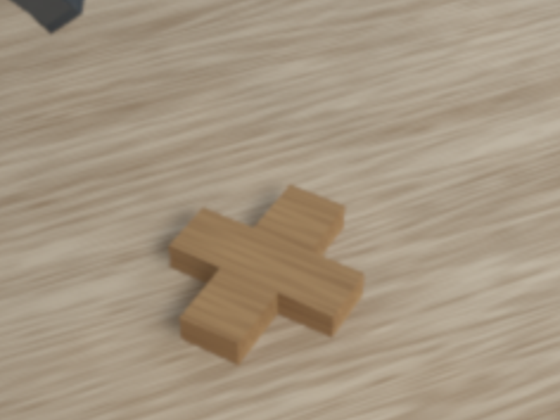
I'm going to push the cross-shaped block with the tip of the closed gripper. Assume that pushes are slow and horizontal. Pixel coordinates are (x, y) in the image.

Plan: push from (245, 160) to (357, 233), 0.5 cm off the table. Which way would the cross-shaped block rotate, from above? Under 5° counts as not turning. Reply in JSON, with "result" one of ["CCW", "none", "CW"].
{"result": "CW"}
